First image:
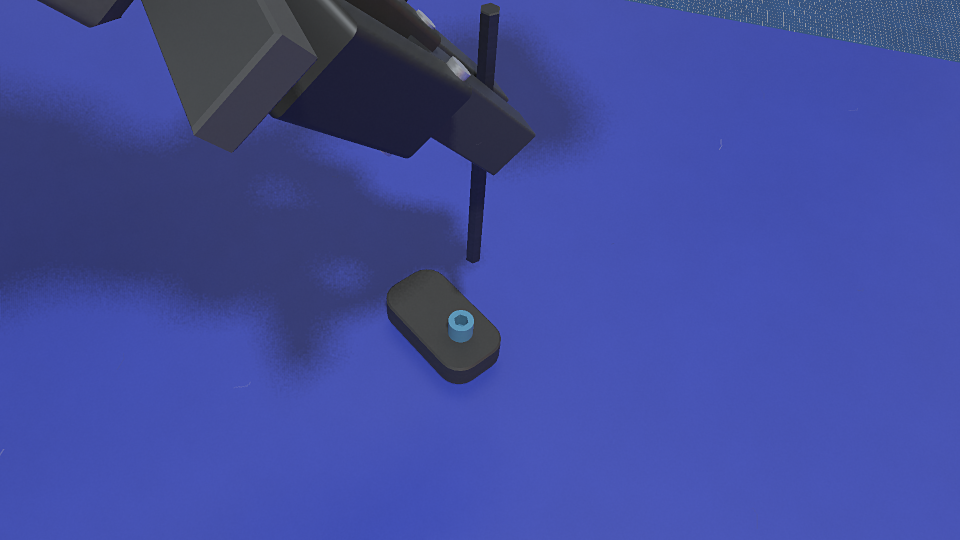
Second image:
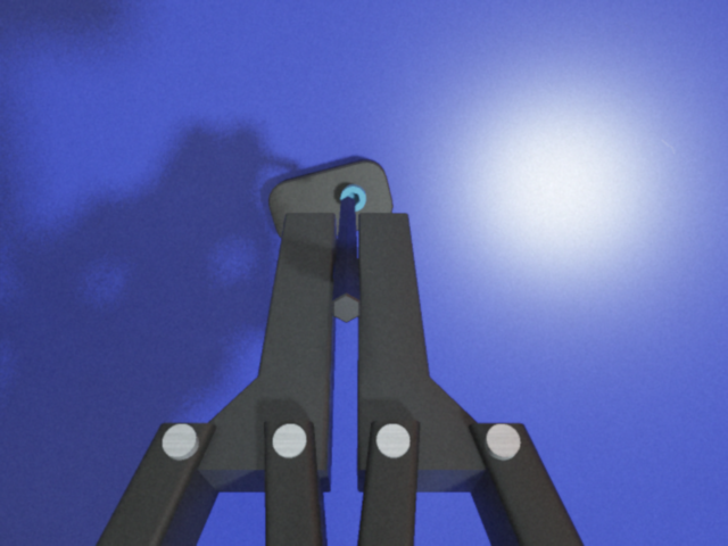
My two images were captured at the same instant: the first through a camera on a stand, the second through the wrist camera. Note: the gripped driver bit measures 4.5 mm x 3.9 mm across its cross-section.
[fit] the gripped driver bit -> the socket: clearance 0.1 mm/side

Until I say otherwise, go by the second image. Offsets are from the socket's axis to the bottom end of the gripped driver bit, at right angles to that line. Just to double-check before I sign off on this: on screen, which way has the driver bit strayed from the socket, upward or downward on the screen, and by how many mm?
Upward, 3 mm

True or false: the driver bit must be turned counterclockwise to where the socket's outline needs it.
True

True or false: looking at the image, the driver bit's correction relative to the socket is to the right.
True

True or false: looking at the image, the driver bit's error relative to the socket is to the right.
False
